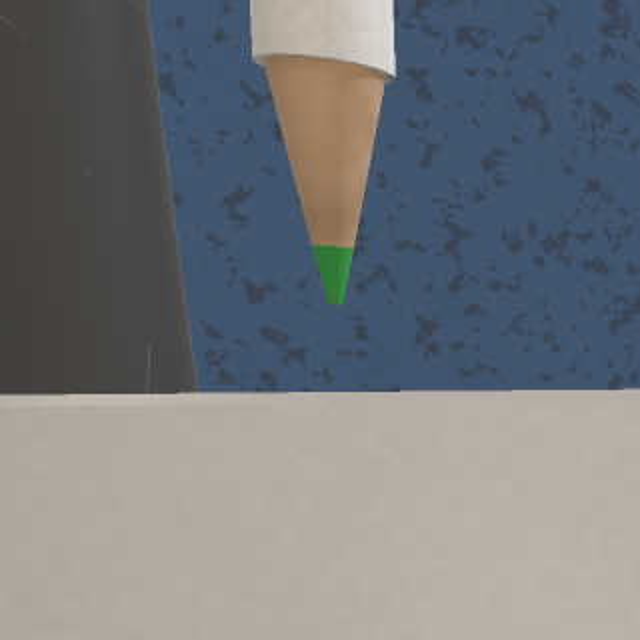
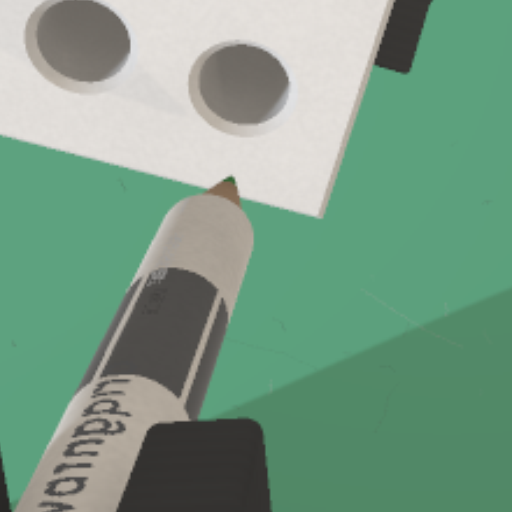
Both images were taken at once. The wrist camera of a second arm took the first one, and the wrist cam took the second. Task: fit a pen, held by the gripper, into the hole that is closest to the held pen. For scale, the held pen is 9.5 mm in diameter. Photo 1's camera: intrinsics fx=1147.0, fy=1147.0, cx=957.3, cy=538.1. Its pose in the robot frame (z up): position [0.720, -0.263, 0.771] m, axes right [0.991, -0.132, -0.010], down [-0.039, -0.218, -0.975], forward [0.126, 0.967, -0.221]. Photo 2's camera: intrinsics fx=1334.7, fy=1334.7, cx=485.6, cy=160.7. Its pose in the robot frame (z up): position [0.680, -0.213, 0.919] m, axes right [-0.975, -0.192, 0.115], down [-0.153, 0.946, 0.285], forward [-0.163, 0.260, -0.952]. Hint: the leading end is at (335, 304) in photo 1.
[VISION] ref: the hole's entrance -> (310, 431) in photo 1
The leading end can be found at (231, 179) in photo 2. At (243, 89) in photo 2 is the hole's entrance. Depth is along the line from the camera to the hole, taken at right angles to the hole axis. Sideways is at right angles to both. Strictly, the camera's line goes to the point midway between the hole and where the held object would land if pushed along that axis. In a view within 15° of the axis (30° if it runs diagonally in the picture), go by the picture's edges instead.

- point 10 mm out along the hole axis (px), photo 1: (311, 295)
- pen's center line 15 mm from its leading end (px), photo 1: (327, 105)
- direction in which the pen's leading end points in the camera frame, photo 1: [-0.05, 0.99, 0.16]
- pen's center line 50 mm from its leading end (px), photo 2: (144, 389)
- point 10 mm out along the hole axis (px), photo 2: (232, 130)
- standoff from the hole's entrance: 0.0108 m
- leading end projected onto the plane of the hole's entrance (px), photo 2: (242, 134)
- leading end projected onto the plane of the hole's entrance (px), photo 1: (334, 441)
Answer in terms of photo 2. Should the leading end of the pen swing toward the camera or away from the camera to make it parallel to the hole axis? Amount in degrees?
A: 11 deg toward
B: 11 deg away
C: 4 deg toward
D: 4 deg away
A
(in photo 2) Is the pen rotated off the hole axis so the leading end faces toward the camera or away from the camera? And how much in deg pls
away, 11 deg
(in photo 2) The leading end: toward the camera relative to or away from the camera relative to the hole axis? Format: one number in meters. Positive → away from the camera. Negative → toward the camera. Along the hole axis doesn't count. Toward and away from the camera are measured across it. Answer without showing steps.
+0.0060
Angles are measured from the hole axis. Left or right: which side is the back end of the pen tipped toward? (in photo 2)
Left
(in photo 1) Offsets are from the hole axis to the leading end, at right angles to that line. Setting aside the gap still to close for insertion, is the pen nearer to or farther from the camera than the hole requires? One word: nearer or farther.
farther
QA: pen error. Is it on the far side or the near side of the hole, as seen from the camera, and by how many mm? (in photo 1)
Far side, 5.9 mm
